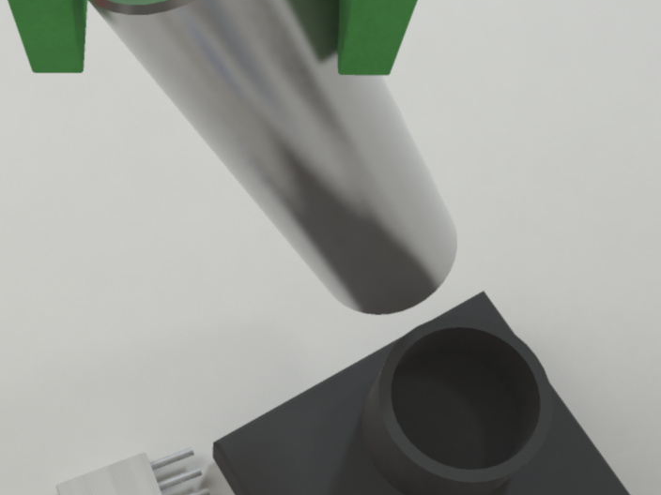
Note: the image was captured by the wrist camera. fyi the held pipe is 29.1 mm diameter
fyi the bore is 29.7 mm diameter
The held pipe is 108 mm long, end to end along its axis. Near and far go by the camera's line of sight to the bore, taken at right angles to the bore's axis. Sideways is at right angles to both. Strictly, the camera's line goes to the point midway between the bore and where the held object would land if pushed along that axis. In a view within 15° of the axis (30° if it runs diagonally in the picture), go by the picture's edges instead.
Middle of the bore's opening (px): [465, 396]
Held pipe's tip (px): [385, 248]
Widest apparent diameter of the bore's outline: 152 px
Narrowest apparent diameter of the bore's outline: 138 px
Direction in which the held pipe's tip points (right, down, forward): [0.41, 0.34, 0.85]
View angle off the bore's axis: 21 deg
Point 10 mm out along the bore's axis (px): [476, 382]
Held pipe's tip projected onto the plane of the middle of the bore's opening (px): [381, 259]
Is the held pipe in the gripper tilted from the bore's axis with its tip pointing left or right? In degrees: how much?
Right, 20 deg
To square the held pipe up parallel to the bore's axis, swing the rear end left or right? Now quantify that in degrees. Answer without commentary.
Right, 20 deg
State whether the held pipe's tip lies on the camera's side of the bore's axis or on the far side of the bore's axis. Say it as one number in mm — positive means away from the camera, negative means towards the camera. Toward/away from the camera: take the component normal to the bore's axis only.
18.4
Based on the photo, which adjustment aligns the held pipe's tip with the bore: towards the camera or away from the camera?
Towards
